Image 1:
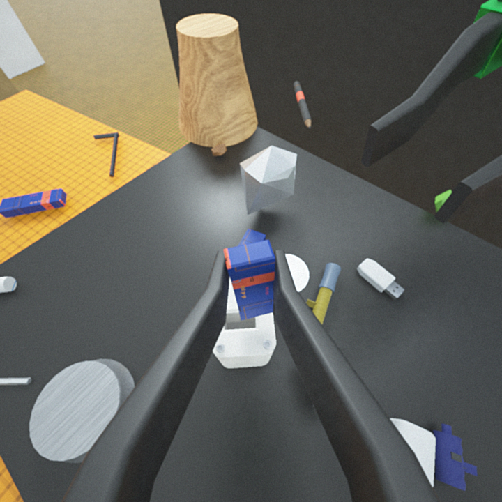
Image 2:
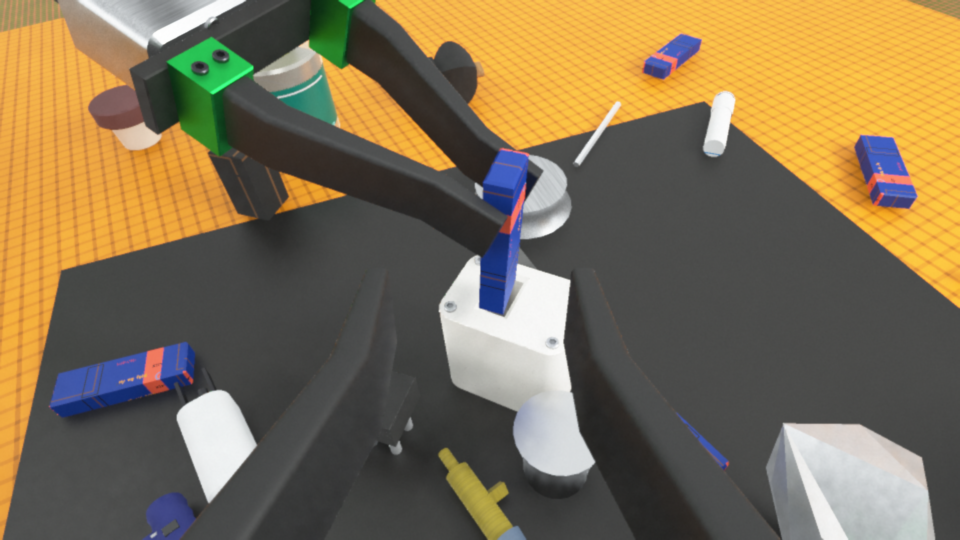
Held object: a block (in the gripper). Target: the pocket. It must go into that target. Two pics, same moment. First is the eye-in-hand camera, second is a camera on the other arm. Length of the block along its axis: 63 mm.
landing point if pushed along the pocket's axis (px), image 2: [498, 311]
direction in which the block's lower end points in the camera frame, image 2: [-0.02, 0.69, 0.72]
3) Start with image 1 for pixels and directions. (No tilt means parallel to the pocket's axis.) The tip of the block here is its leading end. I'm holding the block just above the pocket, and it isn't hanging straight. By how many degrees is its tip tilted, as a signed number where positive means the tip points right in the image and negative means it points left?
3°
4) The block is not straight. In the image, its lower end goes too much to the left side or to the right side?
right
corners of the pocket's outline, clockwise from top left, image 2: [501, 272], [524, 279], [504, 314], [480, 306]
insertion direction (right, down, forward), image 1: [0.00, 0.52, 0.86]
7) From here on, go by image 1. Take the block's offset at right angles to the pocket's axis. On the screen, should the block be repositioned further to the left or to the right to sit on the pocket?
It should be repositioned further to the left.
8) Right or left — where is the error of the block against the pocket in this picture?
Right
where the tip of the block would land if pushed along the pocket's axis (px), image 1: [254, 314]
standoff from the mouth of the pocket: 10.8 mm
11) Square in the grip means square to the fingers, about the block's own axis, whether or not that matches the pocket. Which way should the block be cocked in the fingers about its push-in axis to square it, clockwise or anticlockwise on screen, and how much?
clockwise, 13°
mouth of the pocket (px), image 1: [239, 319]
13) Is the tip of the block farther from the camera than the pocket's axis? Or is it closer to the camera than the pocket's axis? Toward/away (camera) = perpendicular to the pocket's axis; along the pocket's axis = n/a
farther
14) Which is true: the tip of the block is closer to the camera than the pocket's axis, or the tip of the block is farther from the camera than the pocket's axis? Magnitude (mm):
farther, 2.9 mm
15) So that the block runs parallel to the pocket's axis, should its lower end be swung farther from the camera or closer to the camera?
farther
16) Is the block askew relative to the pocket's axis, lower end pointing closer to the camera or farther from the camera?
closer
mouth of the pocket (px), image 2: [502, 292]
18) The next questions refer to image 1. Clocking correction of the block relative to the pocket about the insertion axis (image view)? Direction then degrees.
CW 9 deg
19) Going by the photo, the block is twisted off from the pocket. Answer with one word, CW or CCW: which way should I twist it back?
CW
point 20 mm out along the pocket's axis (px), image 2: [501, 260]
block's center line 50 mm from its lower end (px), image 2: [504, 196]
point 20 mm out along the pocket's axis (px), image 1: [238, 310]
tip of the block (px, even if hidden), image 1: [255, 309]
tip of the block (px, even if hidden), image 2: [497, 294]
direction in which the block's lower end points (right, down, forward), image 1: [0.06, 0.57, 0.82]
